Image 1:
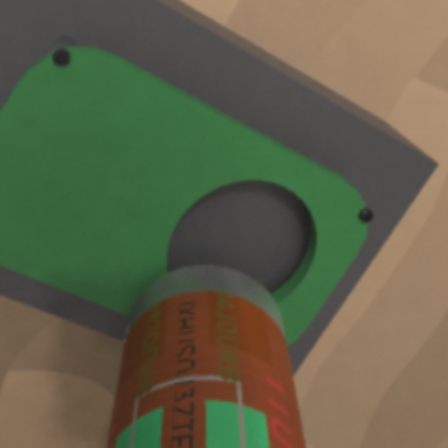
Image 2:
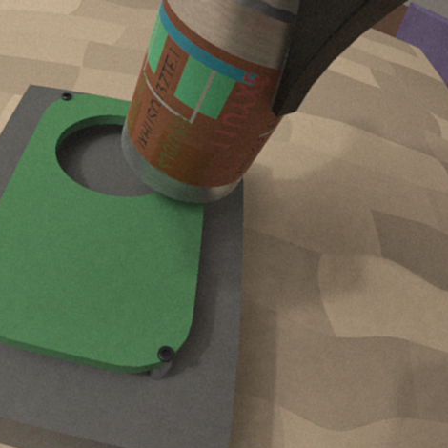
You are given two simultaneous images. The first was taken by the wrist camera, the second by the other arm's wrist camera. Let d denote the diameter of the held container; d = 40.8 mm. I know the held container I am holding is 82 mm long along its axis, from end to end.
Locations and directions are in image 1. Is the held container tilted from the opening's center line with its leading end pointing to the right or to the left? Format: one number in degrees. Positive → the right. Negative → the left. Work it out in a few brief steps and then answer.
Leading end at (205, 325)
20 mm back along its center line: (205, 399)
If it were straight, that would be at (222, 397)
The difference has a component of 16.7 px to the left
At about 4.49 px/mm, that's 16.7 / 4.49 = 3.7 mm
Its rear end leans asin(3.7 / 20) = 11° that way, so its leading end points to the right
=> 11
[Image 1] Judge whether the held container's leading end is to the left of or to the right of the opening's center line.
Left
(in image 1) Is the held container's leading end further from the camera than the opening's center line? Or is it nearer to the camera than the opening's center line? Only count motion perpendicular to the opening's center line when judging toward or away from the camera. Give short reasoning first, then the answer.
Image 1: leading end at (205, 325), opening at (243, 250)
Image 2: leading end at (181, 153), opening at (118, 151)
Let g be the gap along the axis, d the offset away from image 1's camera, and s the offset to the right in image 1
s ≈ -15.8 mm
In image 1 it looks 12.6 mm out along the axis: 0.65 g + 0.76 d + 0.06 s = 12.6
In image 2 it looks 20.2 mm across the axis (right is positive): 0.73 d - 0.68 s = 20.2
Solving: g = 5.7 mm, d = 13.0 mm
=> Further
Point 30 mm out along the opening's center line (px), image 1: (280, 342)
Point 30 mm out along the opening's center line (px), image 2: (129, 76)
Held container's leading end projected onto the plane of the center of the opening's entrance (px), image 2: (178, 166)
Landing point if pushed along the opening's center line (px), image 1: (201, 308)
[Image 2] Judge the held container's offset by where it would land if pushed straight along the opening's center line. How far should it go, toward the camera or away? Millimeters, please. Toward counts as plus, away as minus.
-1.0 mm
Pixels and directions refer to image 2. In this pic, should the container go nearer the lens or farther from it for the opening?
Farther
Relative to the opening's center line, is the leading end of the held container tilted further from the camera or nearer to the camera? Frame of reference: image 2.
Further
